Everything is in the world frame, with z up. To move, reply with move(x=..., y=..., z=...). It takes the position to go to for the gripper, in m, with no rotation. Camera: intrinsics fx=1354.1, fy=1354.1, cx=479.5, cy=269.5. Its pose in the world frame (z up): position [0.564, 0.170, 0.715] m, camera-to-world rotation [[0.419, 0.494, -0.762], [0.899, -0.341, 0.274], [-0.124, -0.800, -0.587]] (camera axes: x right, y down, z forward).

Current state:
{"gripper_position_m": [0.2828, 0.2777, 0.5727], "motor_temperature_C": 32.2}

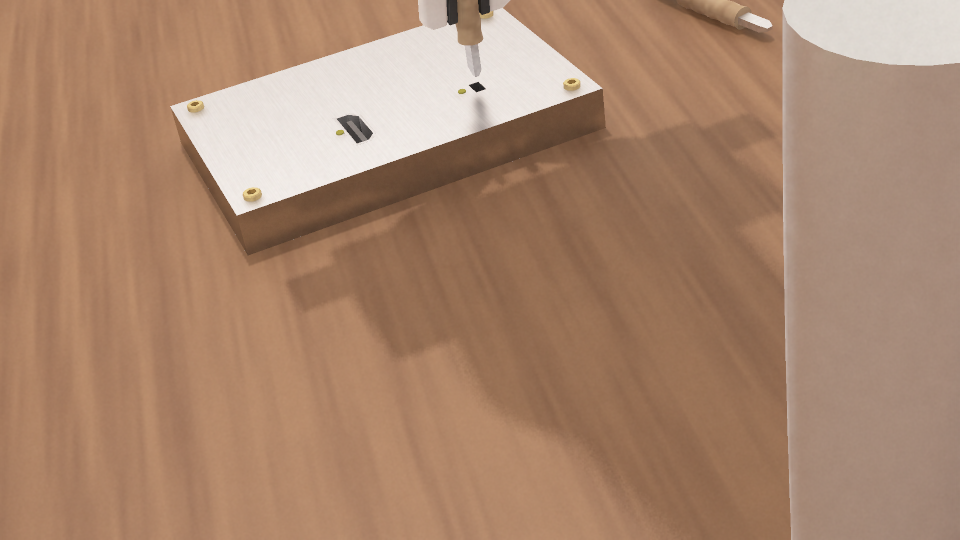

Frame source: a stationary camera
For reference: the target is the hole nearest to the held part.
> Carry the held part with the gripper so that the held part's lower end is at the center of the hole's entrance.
move(x=0.2828, y=0.2777, z=0.5694)
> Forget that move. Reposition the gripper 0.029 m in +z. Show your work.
Now at [0.2828, 0.2777, 0.5727]
Move by [0.0000, 0.0000, 0.0290]
x: 0.2828 + 0.0000 = 0.2828
y: 0.2777 + 0.0000 = 0.2777
z: 0.5727 + 0.0290 = 0.6017
=> move(x=0.2828, y=0.2777, z=0.6017)
